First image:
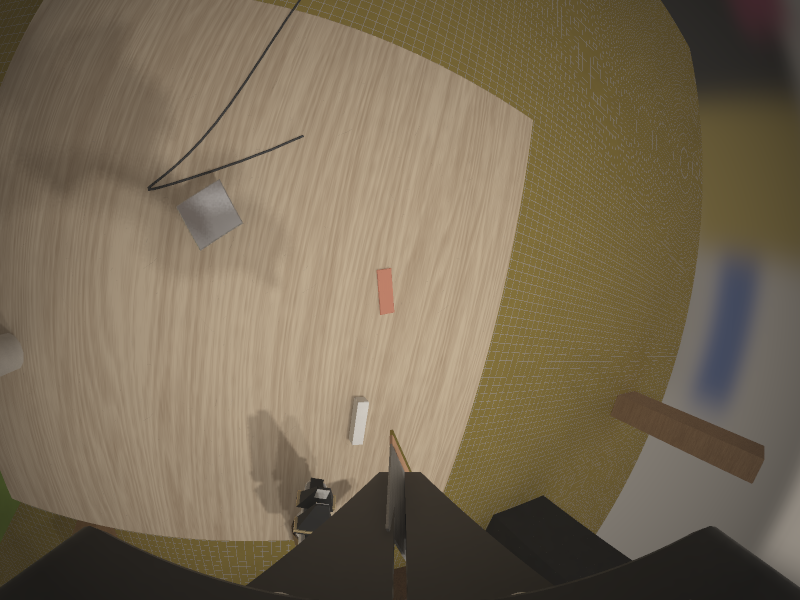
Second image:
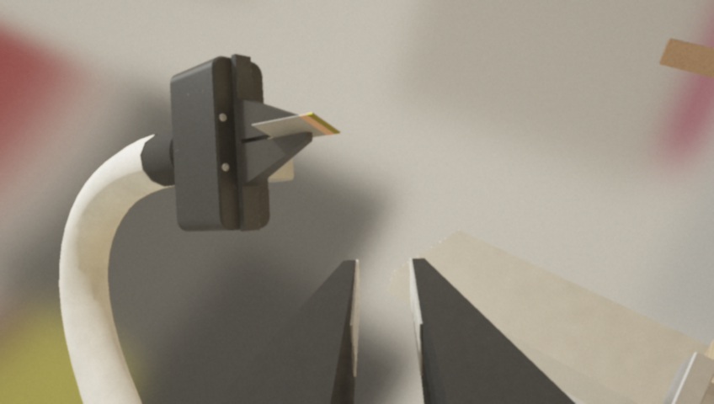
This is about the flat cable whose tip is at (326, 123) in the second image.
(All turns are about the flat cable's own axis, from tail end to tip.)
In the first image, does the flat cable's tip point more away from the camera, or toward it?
Away

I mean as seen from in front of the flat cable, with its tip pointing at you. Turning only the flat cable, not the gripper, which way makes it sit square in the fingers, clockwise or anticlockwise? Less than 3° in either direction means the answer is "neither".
Anticlockwise

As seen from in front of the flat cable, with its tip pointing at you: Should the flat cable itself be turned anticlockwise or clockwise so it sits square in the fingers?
Anticlockwise
